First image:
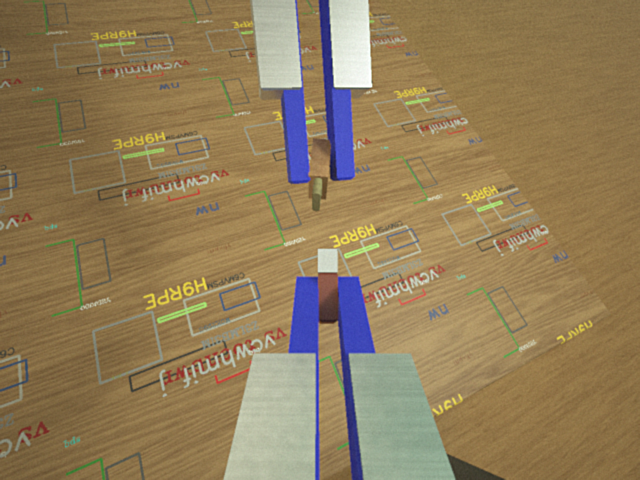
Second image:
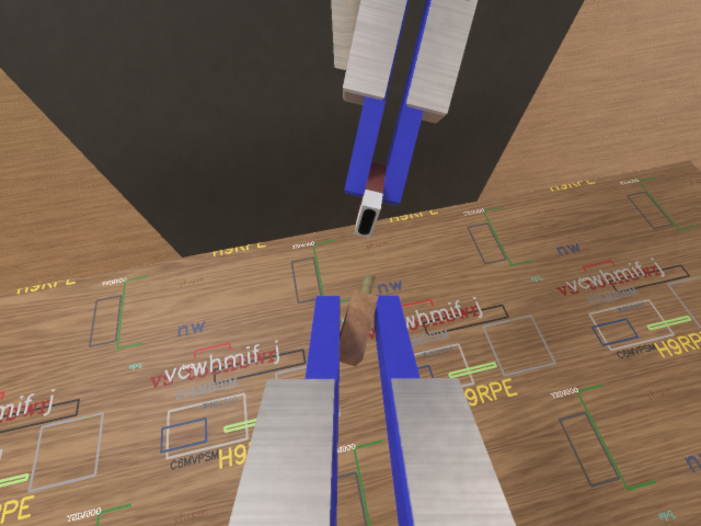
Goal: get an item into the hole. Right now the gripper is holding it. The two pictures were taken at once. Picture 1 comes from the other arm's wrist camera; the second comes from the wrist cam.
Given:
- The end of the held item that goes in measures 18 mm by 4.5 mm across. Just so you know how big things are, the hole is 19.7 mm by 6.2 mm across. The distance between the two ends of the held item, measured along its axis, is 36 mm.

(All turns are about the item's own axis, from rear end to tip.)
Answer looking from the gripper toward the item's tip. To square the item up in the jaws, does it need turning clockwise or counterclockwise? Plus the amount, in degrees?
Counterclockwise, 6 degrees
